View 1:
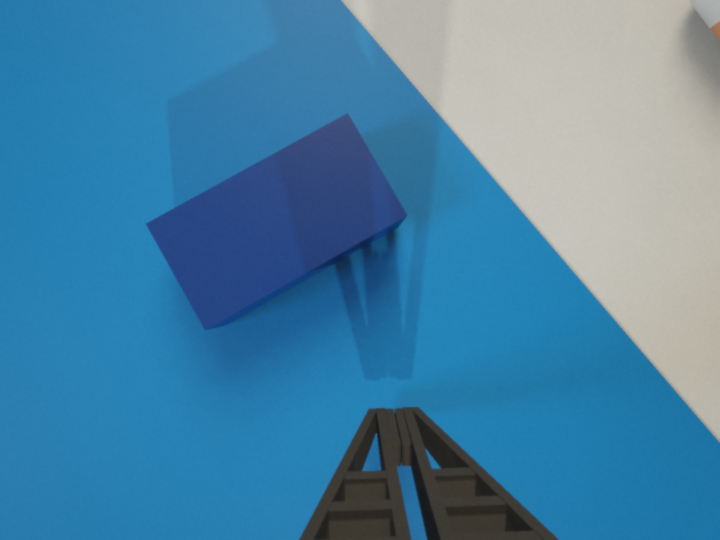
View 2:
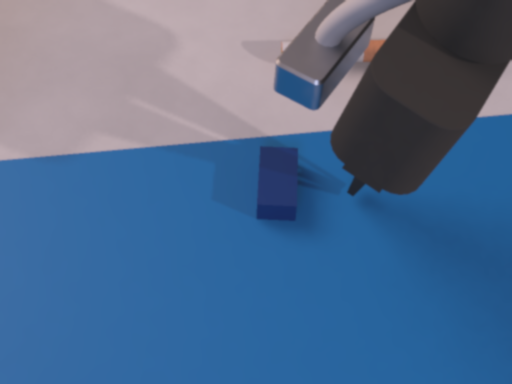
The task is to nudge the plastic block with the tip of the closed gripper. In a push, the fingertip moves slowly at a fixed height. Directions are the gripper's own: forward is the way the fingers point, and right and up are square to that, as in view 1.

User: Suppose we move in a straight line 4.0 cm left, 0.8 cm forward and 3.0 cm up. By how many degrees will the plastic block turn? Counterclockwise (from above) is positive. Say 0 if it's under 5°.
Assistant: -24

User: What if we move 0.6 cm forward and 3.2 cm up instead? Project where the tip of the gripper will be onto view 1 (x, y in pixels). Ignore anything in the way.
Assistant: [390, 272]

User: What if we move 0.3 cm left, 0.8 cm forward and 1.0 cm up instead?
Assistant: [378, 361]
